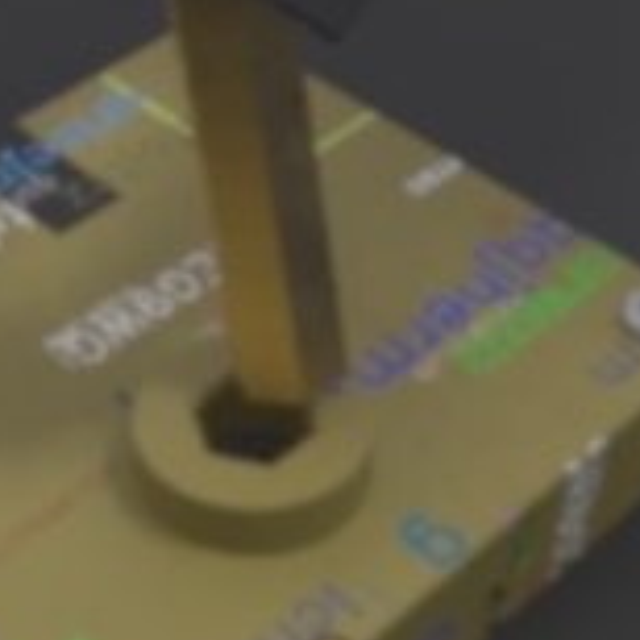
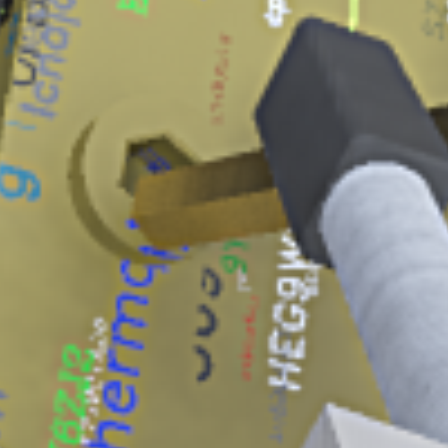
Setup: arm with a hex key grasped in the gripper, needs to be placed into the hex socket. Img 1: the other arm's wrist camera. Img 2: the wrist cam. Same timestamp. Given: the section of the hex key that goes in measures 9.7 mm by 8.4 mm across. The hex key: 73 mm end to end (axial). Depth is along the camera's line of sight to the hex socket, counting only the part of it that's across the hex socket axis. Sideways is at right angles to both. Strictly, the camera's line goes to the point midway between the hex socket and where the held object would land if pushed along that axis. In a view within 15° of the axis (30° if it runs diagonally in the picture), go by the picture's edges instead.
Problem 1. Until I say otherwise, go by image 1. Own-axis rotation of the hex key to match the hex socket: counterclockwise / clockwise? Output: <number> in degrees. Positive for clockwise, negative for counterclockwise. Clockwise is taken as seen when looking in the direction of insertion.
-3
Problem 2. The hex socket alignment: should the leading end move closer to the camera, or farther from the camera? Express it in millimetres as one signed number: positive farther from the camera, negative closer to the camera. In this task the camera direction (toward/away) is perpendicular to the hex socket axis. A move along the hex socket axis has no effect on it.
-4
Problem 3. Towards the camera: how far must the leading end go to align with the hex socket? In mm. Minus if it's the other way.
4
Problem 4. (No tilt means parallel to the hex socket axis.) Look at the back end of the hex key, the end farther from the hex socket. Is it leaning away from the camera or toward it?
Away
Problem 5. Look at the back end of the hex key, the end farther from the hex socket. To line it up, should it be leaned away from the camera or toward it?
Toward it
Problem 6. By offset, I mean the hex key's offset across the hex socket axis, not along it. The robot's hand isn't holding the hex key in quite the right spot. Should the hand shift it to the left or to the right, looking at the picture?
It should shift it to the left.
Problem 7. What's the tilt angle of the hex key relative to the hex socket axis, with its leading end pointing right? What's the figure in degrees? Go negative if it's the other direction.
9
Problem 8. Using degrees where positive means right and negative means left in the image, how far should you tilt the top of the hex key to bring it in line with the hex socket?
9°
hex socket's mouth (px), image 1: (253, 416)
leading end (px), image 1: (292, 376)
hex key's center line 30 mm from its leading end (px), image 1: (236, 42)
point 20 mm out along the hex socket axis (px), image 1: (256, 226)
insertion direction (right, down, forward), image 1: [-0.02, 0.74, 0.67]
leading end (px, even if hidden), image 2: (161, 211)
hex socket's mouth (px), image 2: (161, 174)
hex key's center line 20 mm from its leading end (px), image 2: (268, 190)
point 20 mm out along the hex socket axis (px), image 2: (228, 133)
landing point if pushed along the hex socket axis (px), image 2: (158, 213)
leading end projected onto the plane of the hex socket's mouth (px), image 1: (292, 385)
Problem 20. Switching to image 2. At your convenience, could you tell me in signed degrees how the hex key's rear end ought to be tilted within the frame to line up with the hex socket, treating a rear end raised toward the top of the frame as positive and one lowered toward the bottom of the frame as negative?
+10°
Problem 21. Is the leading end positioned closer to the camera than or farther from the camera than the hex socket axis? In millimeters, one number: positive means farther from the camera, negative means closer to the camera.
-3
